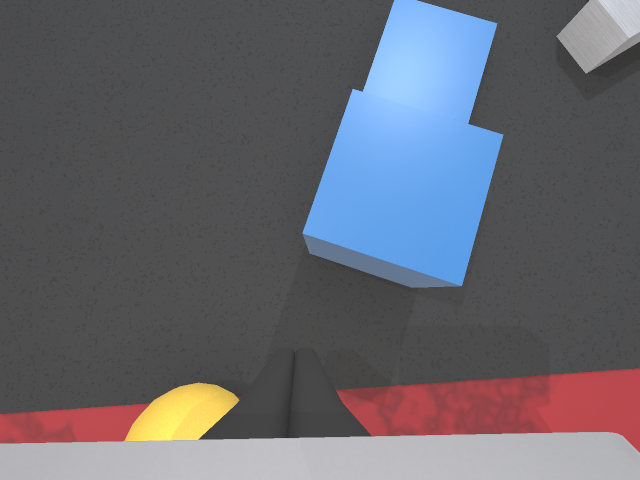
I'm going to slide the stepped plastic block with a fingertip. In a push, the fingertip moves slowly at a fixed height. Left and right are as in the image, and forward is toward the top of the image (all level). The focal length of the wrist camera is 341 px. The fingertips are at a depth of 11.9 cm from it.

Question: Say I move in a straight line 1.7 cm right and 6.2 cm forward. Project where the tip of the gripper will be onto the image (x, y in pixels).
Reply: [344, 188]

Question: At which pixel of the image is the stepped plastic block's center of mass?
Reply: [397, 168]

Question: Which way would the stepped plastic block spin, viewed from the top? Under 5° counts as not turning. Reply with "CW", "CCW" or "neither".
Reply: CW

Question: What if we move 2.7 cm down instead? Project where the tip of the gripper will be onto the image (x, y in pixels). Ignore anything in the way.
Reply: [300, 347]

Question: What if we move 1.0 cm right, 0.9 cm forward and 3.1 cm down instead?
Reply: [323, 325]

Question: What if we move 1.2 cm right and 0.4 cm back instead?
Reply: [330, 372]
